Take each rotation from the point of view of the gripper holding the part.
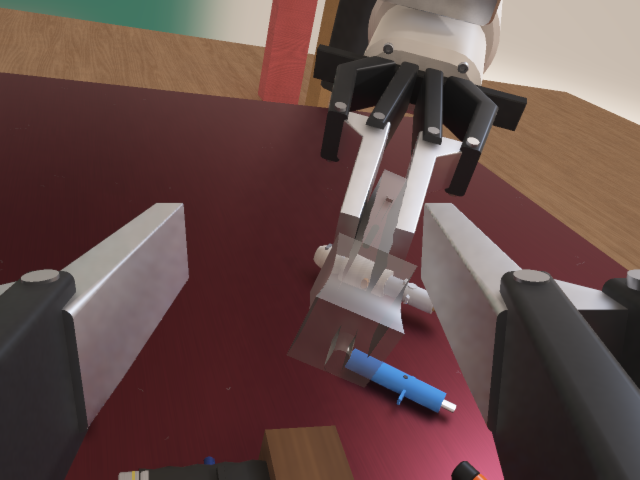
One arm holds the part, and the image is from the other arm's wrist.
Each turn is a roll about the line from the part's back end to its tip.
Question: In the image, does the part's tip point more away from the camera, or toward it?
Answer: toward
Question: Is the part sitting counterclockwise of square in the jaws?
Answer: yes
